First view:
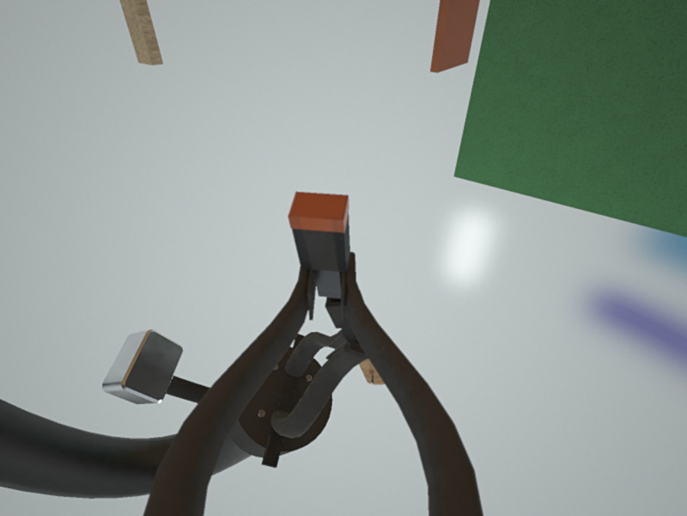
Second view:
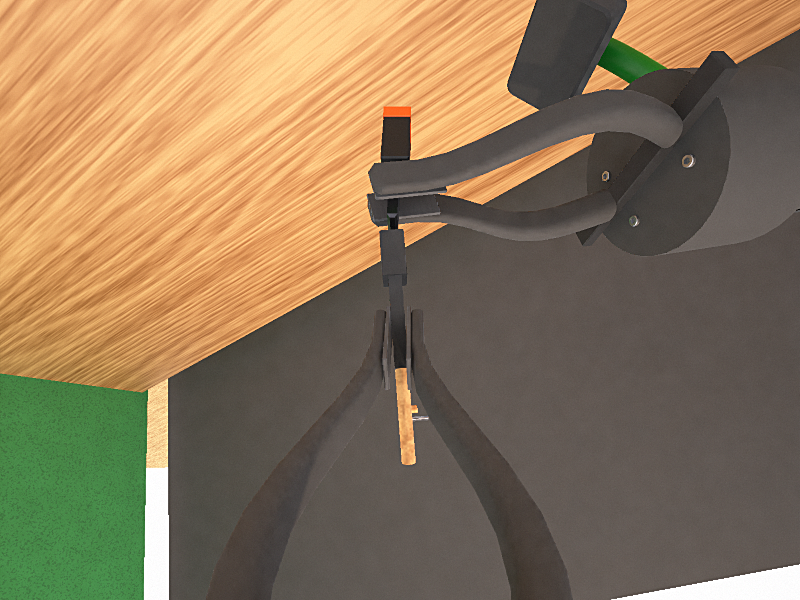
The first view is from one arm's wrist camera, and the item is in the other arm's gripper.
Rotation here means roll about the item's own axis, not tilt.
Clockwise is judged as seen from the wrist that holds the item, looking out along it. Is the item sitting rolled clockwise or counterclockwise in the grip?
clockwise

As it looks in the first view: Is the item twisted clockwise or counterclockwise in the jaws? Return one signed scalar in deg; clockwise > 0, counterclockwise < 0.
-2.6

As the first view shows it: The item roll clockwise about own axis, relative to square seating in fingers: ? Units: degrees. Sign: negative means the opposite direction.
-2.6
